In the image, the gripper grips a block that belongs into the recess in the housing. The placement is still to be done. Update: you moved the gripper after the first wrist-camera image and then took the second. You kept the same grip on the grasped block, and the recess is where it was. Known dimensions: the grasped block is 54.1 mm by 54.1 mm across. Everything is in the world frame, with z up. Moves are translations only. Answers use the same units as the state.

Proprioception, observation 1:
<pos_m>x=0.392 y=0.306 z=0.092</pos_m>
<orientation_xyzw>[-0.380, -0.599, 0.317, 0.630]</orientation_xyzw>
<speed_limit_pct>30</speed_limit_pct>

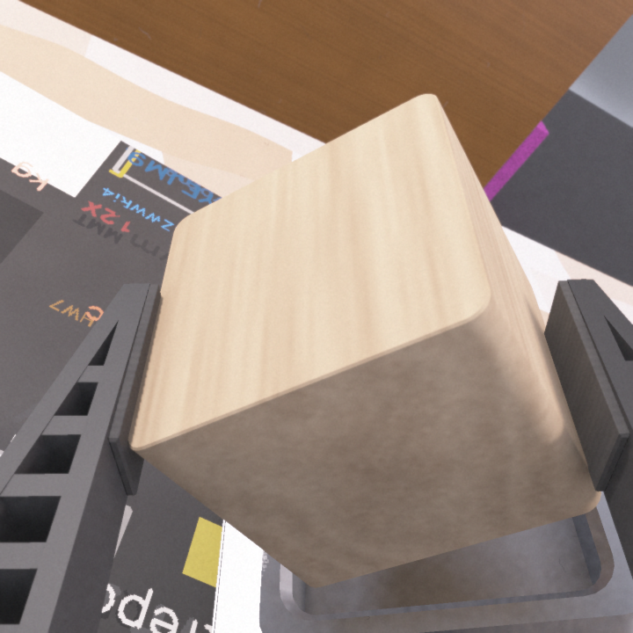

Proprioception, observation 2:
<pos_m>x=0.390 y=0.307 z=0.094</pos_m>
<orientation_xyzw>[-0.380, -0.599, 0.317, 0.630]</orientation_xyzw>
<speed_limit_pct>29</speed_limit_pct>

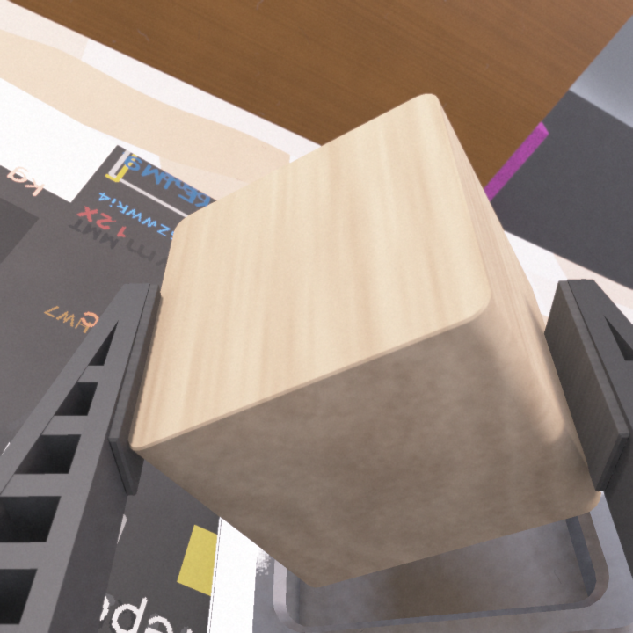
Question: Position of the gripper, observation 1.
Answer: x=0.392 y=0.306 z=0.092
